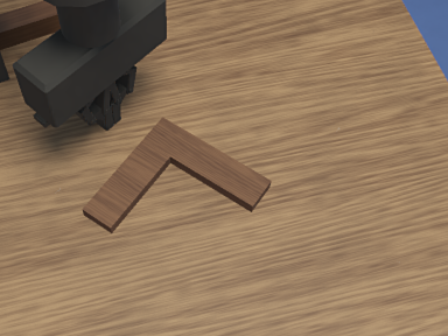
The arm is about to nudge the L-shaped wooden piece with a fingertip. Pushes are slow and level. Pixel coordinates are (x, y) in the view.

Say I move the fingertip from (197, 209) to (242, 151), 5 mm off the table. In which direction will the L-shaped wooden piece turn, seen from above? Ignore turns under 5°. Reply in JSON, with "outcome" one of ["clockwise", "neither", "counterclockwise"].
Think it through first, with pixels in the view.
In the view, it goes mostly up.
The center of mass is at (173, 172).
The push's line passes right of the center of mass.
Pushing up, right of the center of mass, turns it counterclockwise.
Answer: {"outcome": "counterclockwise"}
